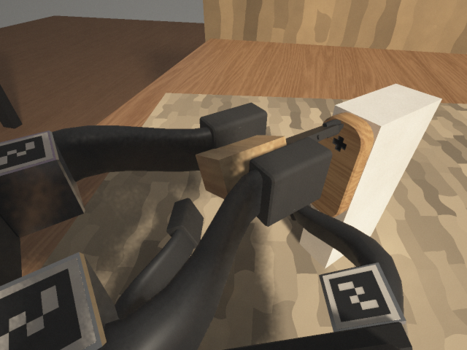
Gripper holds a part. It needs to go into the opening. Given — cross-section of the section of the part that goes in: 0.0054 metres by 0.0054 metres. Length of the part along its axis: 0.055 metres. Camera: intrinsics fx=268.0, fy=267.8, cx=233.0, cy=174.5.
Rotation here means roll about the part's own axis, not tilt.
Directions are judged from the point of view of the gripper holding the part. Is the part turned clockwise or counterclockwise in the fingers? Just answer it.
counterclockwise

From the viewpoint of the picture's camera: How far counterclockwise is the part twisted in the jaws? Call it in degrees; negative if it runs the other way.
25

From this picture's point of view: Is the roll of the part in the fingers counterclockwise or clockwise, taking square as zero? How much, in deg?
counterclockwise, 25°
